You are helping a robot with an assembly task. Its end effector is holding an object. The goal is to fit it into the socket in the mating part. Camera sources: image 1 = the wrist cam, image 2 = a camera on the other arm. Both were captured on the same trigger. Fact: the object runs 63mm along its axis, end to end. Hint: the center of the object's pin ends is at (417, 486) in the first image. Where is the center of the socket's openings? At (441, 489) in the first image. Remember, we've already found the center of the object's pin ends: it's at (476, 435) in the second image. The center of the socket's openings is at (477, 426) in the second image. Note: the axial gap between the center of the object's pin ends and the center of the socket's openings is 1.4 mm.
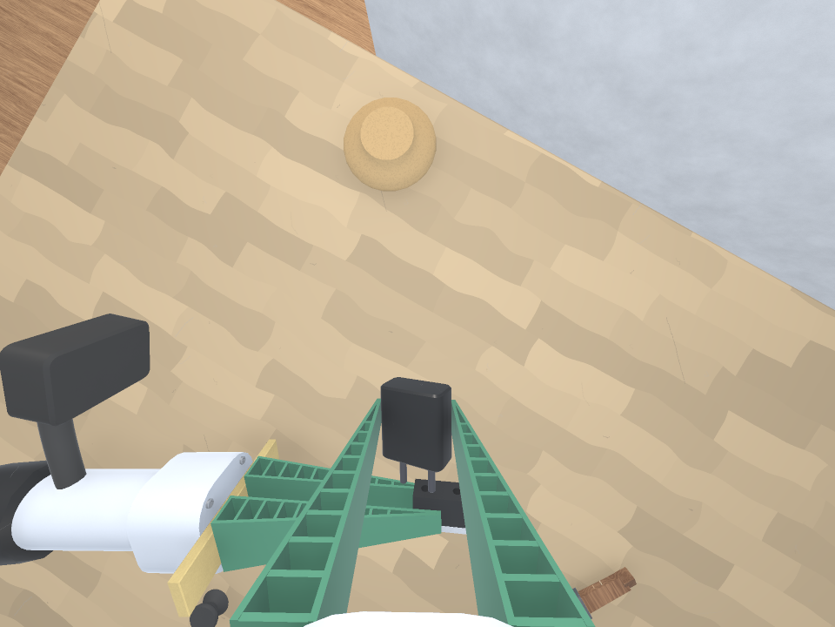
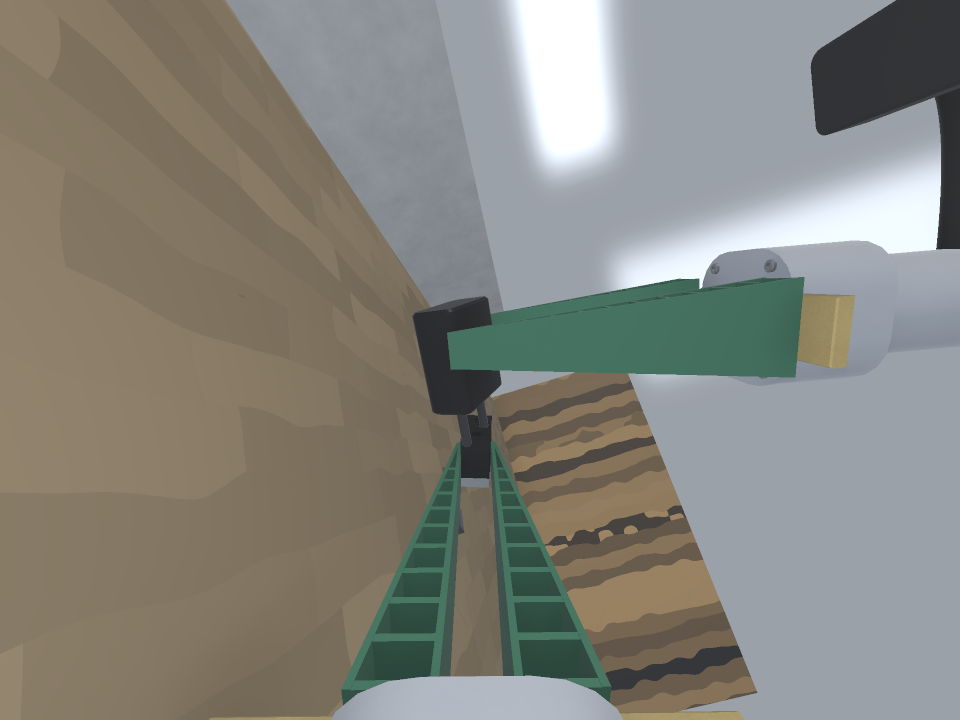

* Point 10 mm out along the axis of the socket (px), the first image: (441, 476)
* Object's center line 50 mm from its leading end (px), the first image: (415, 406)
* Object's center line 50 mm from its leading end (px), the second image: (457, 332)
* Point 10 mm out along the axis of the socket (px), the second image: (477, 408)
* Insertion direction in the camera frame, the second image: [0.00, 0.98, 0.21]
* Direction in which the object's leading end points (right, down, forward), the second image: [0.16, 0.96, 0.24]
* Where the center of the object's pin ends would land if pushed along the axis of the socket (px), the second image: (476, 438)
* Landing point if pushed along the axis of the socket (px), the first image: (417, 488)
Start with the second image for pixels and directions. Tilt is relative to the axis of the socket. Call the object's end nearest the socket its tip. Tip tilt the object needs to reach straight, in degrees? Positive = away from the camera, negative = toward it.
-2°
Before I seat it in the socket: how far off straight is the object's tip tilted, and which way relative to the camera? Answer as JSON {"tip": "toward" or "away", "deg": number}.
{"tip": "away", "deg": 2}
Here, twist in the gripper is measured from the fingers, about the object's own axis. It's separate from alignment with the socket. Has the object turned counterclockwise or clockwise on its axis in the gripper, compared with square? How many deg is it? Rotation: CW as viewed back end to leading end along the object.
Clockwise, 27 deg
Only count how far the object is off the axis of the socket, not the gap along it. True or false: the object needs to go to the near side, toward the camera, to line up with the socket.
False
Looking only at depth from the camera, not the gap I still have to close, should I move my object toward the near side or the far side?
Toward the far side.
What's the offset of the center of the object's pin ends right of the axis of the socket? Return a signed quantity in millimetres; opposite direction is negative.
-0.6
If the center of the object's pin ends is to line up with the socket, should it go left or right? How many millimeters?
Right, 0.6 mm
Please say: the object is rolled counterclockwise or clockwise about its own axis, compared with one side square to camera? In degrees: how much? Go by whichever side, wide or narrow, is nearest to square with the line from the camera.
Clockwise, 30 deg
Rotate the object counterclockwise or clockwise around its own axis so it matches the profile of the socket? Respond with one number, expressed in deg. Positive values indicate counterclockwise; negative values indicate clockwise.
21
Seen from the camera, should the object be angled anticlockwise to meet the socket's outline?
Yes
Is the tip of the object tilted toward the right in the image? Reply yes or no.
yes
